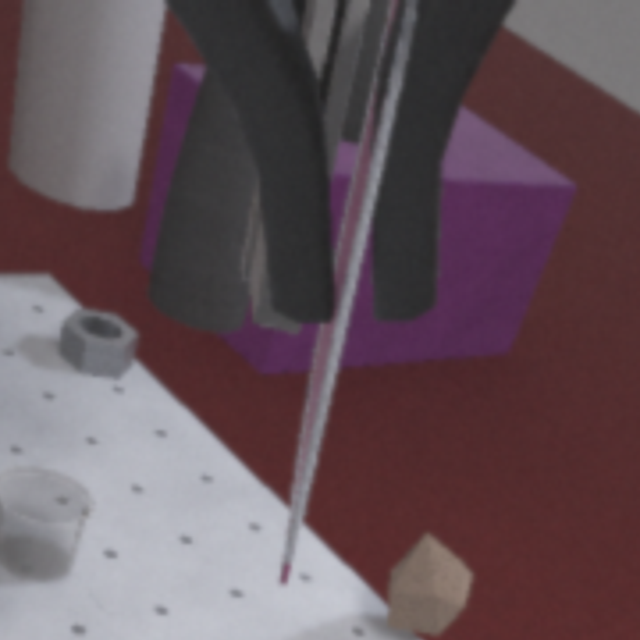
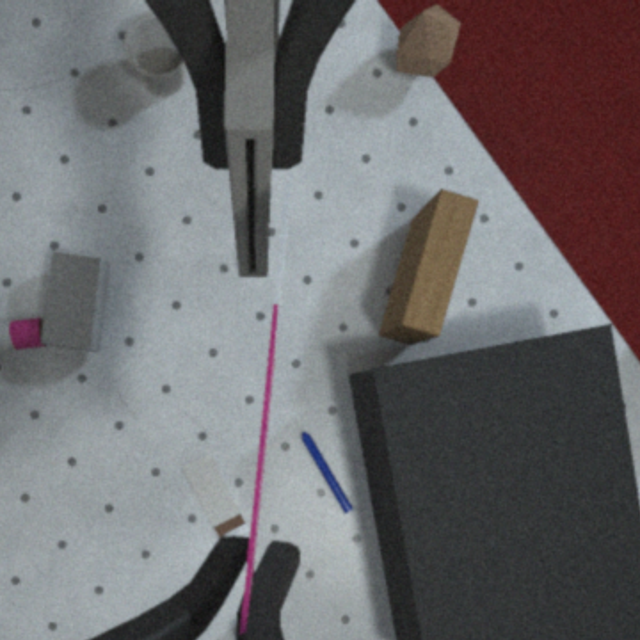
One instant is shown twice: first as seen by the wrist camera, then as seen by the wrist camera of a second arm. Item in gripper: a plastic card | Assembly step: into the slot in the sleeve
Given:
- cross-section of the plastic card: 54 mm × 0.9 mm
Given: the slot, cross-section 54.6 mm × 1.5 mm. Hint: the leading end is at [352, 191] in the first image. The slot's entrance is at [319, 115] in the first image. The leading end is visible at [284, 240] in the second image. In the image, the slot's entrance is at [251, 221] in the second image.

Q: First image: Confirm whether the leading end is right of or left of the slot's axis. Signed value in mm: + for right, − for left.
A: 4.9
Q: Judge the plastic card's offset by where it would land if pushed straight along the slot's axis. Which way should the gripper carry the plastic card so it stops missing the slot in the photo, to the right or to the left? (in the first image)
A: It should carry it to the left.
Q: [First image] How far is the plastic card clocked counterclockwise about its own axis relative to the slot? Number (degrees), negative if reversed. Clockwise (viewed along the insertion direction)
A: 0.5
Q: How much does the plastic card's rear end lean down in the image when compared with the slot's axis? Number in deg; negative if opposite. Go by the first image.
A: -1.4
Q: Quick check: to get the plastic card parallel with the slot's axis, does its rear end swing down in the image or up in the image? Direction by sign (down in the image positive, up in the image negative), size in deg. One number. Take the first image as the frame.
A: 1.4
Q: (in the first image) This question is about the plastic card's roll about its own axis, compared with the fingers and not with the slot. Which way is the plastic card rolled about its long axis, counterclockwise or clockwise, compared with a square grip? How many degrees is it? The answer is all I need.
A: 15.3 degrees clockwise
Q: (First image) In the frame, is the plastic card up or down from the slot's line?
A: It's down from the line in the frame.
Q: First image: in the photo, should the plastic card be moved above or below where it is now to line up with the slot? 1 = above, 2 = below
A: 1
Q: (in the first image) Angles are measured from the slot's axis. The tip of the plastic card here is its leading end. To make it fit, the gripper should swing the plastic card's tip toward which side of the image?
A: Left
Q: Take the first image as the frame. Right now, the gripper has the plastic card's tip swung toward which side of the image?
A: Right
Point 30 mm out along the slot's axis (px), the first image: [332, 143]
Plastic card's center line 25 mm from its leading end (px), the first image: [350, 218]
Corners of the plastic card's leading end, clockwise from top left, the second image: [286, 175], [291, 176], [282, 284], [279, 283]
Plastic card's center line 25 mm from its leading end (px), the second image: [273, 349]
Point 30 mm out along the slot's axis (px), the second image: [250, 361]
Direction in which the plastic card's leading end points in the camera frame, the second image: [0.10, -0.99, 0.14]
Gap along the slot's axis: 0.2 mm
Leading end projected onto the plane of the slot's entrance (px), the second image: [284, 239]
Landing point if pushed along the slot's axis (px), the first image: [352, 191]
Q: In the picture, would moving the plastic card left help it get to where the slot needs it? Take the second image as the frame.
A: Yes
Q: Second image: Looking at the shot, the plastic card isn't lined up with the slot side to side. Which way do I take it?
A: Left
